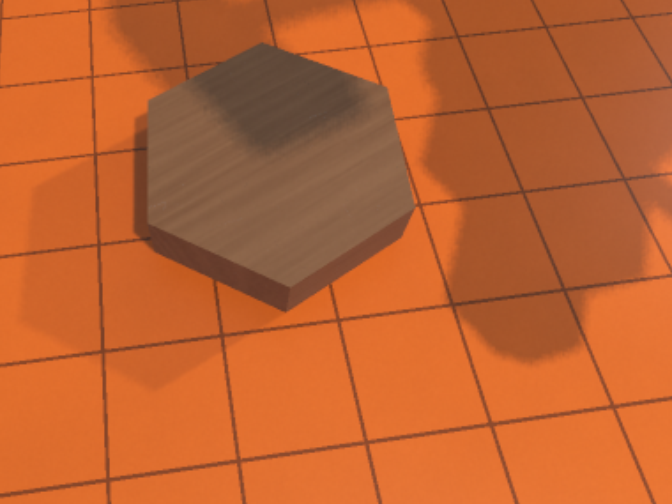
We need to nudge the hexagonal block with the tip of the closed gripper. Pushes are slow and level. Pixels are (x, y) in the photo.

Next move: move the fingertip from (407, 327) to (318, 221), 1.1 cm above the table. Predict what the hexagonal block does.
It slides along with almost no turn.
